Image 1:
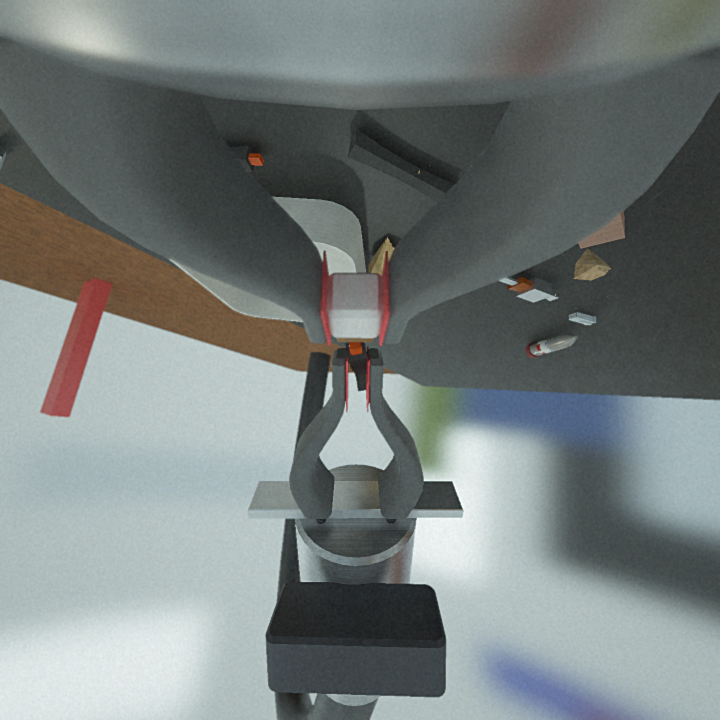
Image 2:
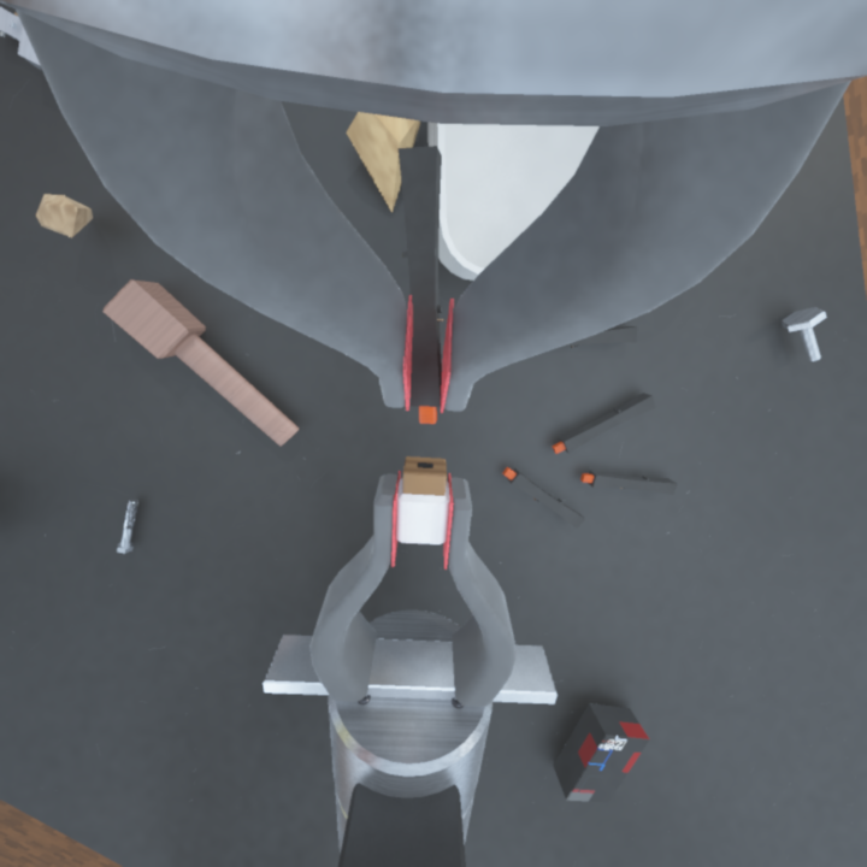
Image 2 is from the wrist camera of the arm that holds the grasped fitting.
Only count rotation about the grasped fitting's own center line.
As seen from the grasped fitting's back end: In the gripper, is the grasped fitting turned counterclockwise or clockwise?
clockwise
